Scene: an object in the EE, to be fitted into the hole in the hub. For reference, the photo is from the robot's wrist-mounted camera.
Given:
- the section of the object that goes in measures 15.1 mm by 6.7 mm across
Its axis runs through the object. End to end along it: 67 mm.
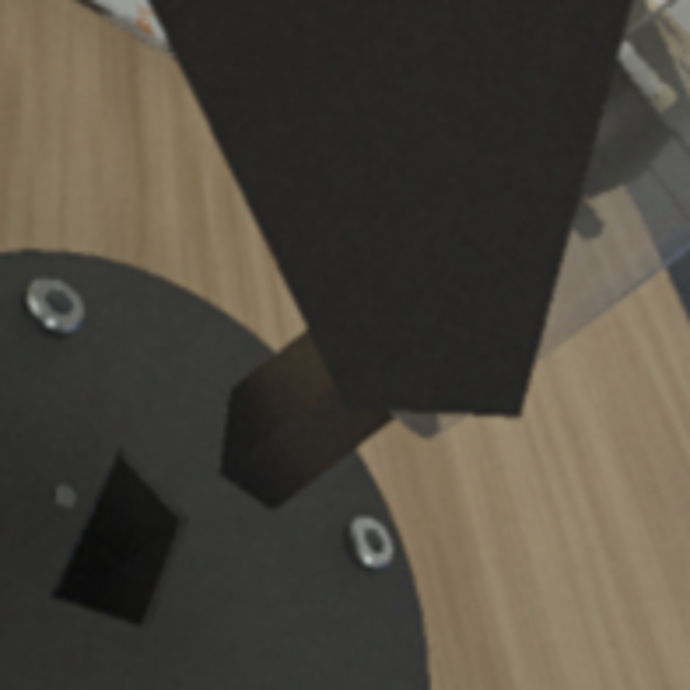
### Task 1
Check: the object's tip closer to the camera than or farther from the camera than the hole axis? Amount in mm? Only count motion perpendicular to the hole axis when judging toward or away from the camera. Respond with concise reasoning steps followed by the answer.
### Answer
Tip at (248, 454), hole at (130, 543)
Gap along the axis ≈ 14.1 mm
Pushed straight in, it lands at (154, 525)
Its miss has a component of 30.3 px farther from the camera
Scale that way ≈ 8.04 px/mm
Offset = 30.3 / 8.04 = 3.8 mm
=> 3.8 mm farther

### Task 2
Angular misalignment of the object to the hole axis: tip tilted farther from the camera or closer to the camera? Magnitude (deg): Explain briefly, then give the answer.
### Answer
If it were straight, the object would be seen about 51° from end-on
It's seen about 68° from end-on
Its rear end leans 68 - 51 = 17° farther from the camera, so its tip points closer to the camera
=> 17° closer
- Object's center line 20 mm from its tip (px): (421, 320)
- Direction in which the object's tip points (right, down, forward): [-0.78, 0.61, 0.13]
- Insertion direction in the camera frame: [-0.71, 0.56, 0.42]
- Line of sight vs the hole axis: 44°
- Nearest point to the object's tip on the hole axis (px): (225, 470)
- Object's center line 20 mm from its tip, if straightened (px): (403, 336)
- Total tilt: 17°
